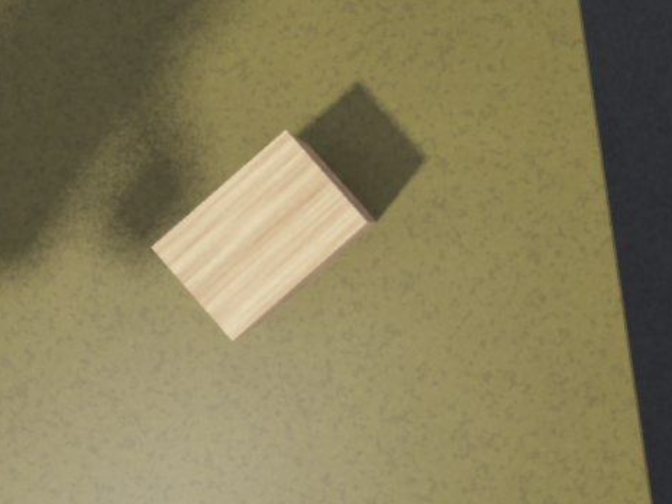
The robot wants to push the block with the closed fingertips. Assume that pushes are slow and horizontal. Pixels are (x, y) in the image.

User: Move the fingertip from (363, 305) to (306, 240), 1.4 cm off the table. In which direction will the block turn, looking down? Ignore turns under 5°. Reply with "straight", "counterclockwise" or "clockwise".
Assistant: counterclockwise
